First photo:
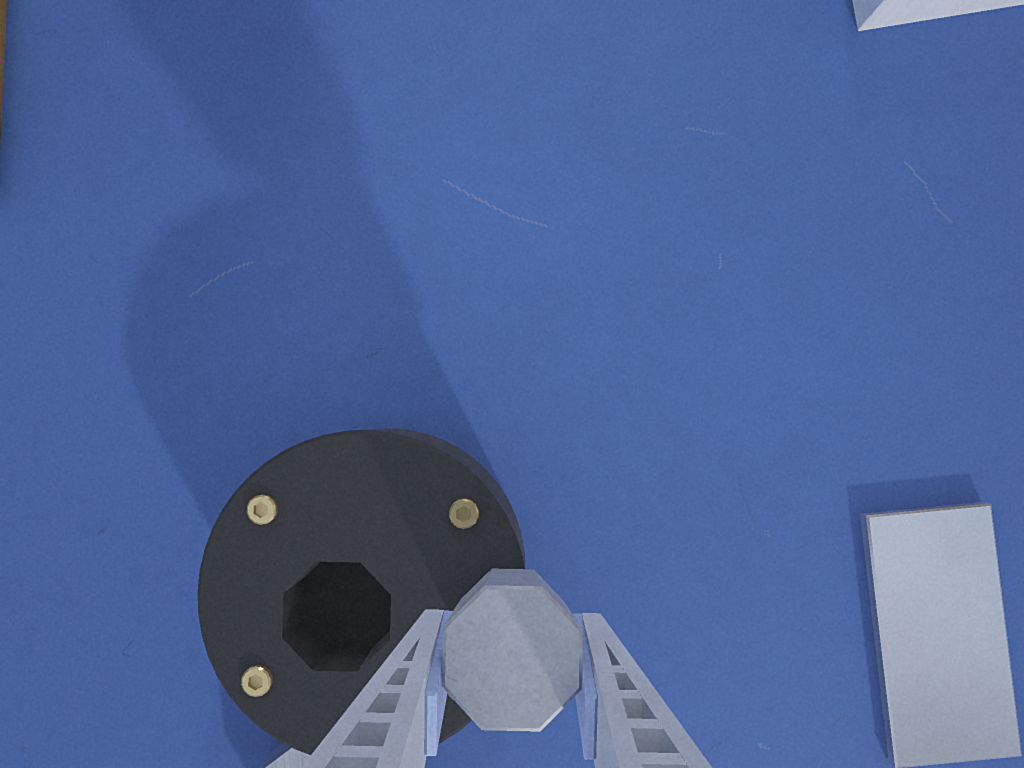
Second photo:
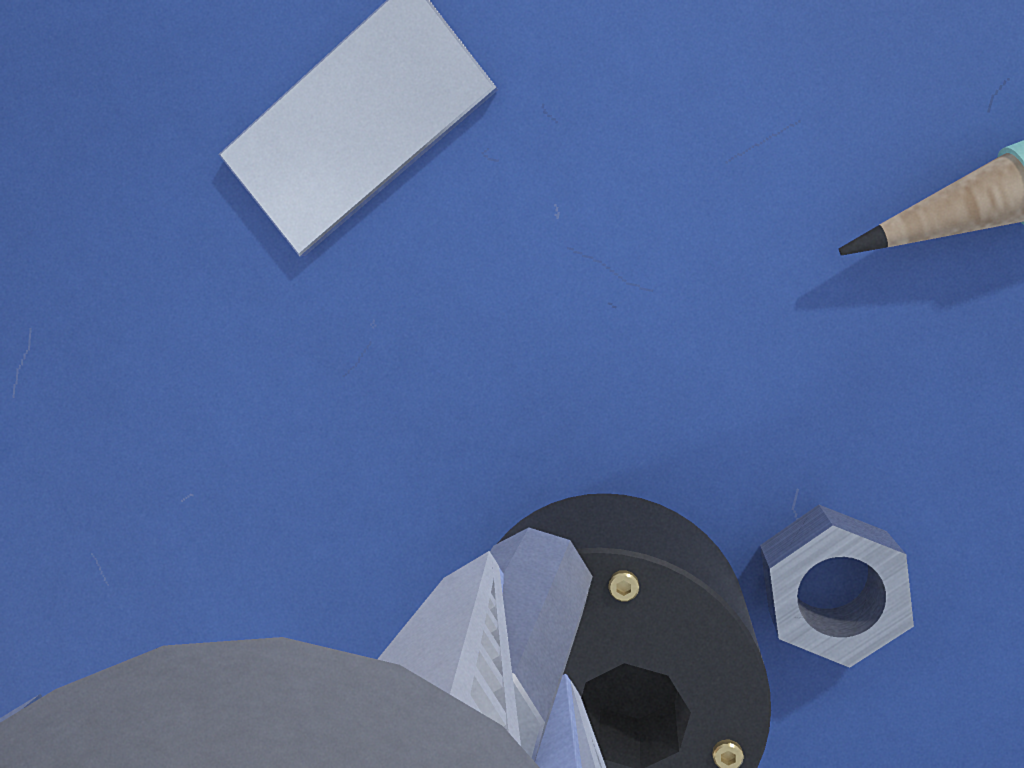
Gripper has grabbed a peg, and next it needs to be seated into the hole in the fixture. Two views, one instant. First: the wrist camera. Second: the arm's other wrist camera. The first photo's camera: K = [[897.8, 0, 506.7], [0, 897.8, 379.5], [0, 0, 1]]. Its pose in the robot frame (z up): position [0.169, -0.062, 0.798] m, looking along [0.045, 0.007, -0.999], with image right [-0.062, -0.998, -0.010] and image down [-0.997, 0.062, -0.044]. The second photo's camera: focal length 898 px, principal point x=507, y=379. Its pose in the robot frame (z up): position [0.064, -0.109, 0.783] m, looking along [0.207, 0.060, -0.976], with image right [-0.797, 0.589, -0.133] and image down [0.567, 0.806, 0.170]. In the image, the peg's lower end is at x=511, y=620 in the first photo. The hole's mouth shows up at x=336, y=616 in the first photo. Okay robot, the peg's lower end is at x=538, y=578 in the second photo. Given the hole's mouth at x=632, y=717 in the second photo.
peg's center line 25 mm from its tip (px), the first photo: x=512, y=634
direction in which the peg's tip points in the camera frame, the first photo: [0.00, 0.16, 0.99]
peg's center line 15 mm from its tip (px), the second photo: x=524, y=609
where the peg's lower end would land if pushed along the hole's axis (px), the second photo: x=539, y=573
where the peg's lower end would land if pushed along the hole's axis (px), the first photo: x=512, y=617
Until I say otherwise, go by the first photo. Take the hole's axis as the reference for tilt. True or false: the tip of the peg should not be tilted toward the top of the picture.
False
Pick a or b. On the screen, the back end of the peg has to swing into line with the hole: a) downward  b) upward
a
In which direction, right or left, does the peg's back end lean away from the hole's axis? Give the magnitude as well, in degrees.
0 degrees
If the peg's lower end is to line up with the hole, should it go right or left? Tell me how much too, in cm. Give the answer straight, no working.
left, 3.98 cm
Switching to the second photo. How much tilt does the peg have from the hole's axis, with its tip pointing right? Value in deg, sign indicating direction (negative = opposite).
+5
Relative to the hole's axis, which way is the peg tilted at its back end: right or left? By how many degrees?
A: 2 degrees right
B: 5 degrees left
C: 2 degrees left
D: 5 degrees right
B
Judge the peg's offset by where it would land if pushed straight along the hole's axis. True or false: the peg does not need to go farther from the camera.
False
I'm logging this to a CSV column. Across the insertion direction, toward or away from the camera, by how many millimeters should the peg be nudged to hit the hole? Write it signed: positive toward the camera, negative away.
-31.7
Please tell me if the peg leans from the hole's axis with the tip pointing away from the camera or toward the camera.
toward
